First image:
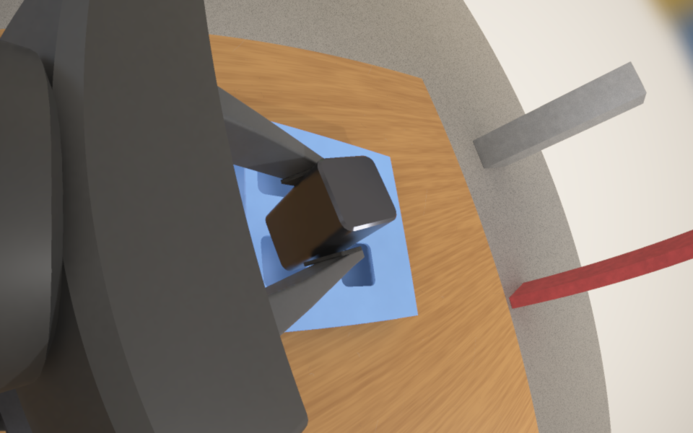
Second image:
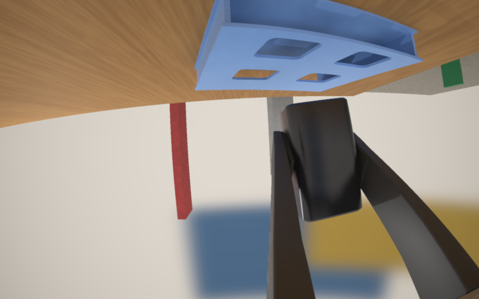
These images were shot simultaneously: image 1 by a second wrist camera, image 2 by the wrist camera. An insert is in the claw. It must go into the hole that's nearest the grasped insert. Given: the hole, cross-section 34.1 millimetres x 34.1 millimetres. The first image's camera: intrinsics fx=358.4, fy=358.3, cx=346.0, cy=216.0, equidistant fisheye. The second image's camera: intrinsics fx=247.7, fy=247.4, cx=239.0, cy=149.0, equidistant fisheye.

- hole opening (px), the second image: (286, 50)
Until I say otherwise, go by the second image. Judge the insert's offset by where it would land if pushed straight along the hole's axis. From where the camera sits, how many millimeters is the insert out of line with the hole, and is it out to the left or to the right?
10.8 mm, to the right
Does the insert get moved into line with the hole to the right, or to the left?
left
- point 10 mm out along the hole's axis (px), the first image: (293, 258)
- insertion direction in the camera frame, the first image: [-0.64, 0.31, 0.70]
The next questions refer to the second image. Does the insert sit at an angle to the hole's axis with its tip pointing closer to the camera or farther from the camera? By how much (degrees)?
2° farther
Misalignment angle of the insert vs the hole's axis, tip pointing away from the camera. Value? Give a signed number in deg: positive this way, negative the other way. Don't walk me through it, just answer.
2
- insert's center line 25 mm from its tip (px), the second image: (318, 151)
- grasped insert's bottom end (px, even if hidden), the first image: (298, 237)
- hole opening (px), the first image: (285, 261)
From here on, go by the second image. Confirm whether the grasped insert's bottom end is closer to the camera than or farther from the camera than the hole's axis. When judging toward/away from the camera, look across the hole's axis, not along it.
closer
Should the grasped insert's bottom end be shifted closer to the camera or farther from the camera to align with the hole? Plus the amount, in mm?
8.7 mm farther
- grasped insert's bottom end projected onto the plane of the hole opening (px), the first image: (267, 253)
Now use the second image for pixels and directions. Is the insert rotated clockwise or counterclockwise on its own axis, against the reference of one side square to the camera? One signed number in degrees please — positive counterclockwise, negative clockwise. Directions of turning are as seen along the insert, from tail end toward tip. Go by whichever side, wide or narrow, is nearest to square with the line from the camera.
-18
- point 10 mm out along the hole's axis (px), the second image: (288, 65)
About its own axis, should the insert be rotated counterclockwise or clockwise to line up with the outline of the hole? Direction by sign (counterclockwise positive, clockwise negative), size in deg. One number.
-15
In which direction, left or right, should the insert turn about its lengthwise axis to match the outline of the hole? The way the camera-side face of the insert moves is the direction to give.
right
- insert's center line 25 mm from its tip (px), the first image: (321, 219)
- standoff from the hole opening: 36.3 mm
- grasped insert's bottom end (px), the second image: (310, 106)
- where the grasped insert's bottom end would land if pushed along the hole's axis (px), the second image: (304, 43)
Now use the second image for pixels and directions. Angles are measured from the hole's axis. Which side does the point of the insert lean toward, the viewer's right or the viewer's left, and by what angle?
The viewer's left, 7°
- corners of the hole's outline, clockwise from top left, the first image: (260, 234), (304, 238), (309, 287), (264, 288)
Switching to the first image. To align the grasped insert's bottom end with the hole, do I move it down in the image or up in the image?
down
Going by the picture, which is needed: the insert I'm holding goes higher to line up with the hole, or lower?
lower
